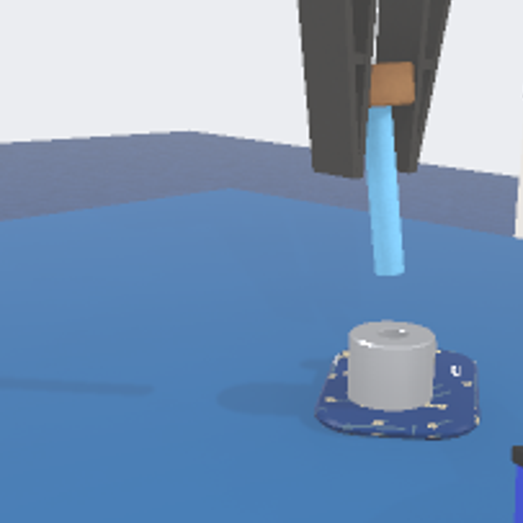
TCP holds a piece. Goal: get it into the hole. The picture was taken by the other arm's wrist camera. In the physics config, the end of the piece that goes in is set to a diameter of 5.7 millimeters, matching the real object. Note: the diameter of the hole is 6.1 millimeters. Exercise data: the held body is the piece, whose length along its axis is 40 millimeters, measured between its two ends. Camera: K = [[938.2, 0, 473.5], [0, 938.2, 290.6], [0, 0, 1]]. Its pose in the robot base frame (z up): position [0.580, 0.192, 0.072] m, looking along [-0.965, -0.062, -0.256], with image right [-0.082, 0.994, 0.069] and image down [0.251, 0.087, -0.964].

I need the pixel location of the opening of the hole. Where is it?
(392, 333)
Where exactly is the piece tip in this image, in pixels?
(389, 272)
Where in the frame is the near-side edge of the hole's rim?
(392, 338)
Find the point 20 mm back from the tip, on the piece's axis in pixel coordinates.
(381, 171)
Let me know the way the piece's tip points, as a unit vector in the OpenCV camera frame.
[0.06, 0.97, 0.25]
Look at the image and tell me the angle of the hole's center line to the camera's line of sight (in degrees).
72
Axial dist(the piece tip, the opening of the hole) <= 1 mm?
No
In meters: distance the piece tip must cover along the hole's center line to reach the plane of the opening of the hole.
0.0123 m
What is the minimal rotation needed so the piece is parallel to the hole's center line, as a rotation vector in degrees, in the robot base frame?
[-7, 0, 0]
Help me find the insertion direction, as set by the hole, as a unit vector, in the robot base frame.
[0.00, 0.00, -1.00]
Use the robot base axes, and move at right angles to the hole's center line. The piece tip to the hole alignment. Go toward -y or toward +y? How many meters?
0.0012 m +y
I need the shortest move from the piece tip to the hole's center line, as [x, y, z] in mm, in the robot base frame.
[0.5, 1.2, 0.0]
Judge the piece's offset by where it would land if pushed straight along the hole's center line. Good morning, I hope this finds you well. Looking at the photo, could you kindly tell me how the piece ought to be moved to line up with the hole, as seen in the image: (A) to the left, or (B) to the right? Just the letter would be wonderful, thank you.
B
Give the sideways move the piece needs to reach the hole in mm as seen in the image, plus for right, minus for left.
+1.1 mm
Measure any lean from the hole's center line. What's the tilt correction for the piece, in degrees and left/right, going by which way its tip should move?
7° left
